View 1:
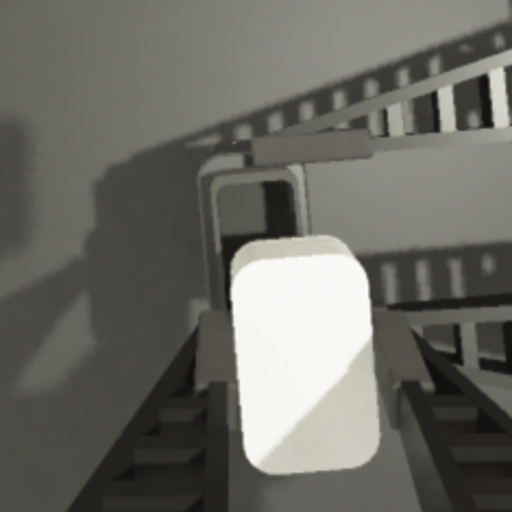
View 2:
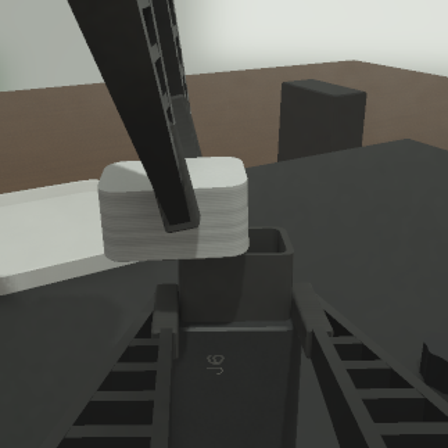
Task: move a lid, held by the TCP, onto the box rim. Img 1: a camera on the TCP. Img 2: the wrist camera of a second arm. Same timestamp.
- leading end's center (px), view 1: (297, 333)
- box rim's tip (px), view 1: (260, 251)
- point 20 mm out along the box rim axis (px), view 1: (264, 272)
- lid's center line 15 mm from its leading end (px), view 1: (305, 362)
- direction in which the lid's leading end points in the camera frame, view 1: [-0.01, -0.01, 1.00]
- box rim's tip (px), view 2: (233, 240)
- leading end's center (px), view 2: (176, 239)
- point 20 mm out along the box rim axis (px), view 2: (235, 161)
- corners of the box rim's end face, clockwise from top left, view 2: (178, 227), (284, 226), (295, 254), (177, 255)
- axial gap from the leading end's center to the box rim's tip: 2.9 mm
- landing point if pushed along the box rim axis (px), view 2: (176, 250)
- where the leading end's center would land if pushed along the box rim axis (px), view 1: (296, 329)

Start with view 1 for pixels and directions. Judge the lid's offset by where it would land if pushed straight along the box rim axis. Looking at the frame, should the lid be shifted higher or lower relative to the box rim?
Higher

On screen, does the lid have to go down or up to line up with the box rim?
Up

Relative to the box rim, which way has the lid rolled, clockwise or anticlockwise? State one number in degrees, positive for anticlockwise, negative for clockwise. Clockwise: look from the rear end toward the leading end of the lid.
-0.3

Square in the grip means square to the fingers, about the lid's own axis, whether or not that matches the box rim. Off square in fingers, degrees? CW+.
-4.7°

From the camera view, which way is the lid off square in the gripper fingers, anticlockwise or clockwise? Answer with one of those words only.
anticlockwise

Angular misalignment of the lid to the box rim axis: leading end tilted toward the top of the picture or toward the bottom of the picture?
up

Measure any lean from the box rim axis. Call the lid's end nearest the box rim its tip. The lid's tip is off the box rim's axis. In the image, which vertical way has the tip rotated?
Up

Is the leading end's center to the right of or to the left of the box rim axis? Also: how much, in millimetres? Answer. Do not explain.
right, 6.1 mm

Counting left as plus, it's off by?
-6.1 mm

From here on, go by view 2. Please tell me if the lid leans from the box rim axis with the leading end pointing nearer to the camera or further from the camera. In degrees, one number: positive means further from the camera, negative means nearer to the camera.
0.1

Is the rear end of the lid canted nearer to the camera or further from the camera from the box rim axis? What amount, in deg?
nearer, 0.1°
